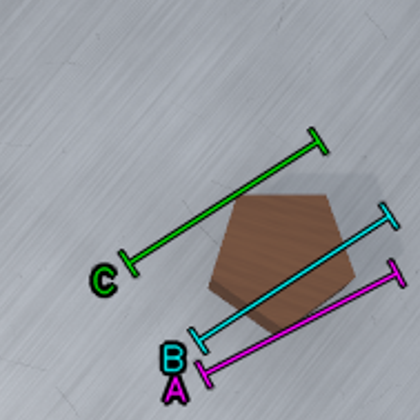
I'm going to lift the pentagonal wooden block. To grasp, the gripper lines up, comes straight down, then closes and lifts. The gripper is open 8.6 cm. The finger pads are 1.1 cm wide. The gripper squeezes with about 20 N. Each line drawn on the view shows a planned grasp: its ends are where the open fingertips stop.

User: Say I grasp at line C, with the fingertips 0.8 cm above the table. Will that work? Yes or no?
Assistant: No
